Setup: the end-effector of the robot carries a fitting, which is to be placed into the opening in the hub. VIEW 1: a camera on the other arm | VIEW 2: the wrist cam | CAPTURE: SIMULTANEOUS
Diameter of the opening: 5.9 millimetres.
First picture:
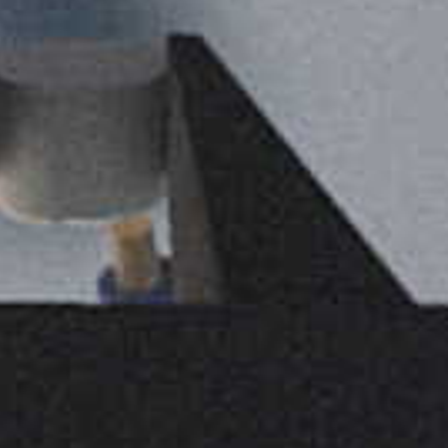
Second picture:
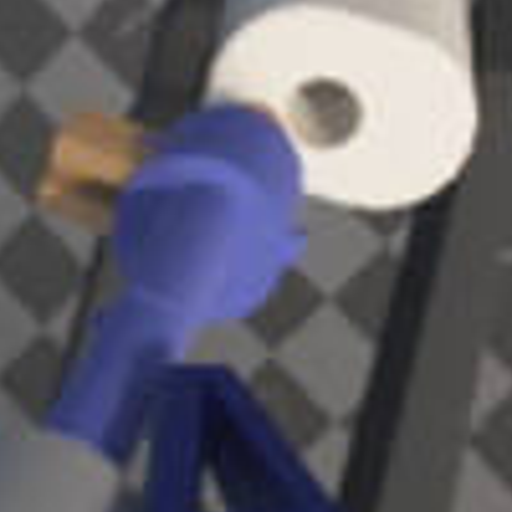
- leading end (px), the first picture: [130, 226]
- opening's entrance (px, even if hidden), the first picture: [88, 196]
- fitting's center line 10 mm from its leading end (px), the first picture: [143, 299]
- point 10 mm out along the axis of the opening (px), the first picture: [87, 275]
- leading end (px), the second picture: [254, 133]
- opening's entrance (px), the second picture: [323, 113]
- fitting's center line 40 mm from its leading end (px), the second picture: [100, 421]
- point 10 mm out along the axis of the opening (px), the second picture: [319, 186]
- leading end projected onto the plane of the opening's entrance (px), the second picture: [256, 110]
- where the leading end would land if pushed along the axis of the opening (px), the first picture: [130, 200]

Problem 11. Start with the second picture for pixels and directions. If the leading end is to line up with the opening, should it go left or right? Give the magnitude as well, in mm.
right, 4.9 mm

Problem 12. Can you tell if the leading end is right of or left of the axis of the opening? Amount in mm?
left, 4.9 mm

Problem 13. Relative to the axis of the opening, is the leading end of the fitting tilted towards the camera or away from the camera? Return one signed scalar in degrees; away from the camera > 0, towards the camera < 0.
+5

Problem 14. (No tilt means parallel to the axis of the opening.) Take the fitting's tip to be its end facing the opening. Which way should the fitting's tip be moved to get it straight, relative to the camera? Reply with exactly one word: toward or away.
toward

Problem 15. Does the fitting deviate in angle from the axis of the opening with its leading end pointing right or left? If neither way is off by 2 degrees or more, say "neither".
right

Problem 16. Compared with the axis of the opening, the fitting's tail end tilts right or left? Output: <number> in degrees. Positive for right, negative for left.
-10

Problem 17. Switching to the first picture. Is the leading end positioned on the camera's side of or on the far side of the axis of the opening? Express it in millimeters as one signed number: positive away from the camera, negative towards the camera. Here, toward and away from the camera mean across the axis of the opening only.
-0.8
